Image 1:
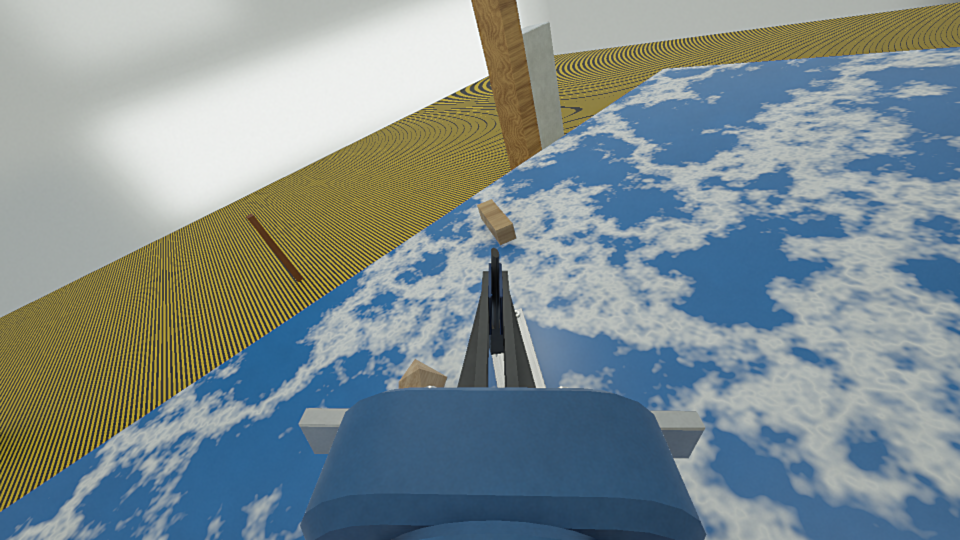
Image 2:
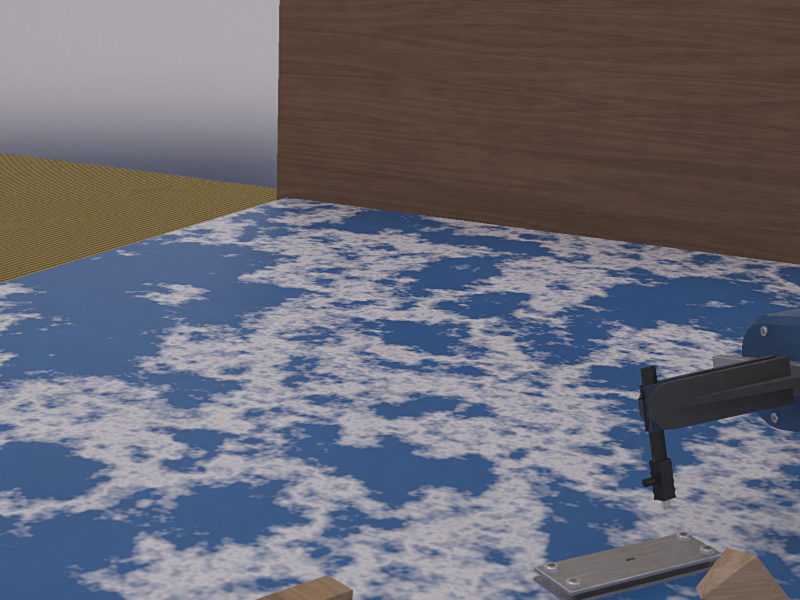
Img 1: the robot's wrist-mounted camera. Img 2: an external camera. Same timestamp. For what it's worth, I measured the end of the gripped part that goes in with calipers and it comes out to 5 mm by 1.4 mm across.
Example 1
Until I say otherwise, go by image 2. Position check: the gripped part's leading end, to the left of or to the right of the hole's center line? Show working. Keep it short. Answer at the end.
Tip at (666, 509), hole at (630, 559)
Gap along the axis ≈ 26.0 mm
Pushed straight in, it lands at (661, 561)
Its miss has a component of 31.1 px right
Scale that way ≈ 2.22 px/mm
Offset = 31.1 / 2.22 = 14.0 mm
Answer: right
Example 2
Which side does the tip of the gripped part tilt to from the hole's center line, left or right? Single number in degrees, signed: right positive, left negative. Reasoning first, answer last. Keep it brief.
Tip at (666, 509)
50 mm back along its center line: (652, 401)
If it were straight, that would be at (676, 405)
The difference has a component of 24.1 px left
At about 2.27 px/mm, that's 24.1 / 2.27 = 10.6 mm
Its top leans asin(10.6 / 50) = 12° that way, so its tip points right
Answer: 12
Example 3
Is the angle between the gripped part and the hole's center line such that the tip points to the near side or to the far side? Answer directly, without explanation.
near side
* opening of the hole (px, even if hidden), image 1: (516, 363)
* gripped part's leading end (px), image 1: (496, 355)
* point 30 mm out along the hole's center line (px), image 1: (505, 331)
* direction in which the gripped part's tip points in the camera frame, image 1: [0.03, 0.84, 0.55]
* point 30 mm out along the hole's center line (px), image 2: (635, 498)
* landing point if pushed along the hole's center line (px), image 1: (506, 382)
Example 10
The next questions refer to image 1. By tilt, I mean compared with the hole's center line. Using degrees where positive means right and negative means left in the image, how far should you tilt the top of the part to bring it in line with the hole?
-15°
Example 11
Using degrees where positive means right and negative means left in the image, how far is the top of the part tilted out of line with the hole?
15°
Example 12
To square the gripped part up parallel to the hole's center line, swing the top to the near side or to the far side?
near side
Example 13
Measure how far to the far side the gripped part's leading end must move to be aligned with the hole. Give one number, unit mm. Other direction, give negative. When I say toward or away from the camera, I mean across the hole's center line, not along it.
10.2
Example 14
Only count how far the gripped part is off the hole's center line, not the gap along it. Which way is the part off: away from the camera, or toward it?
toward
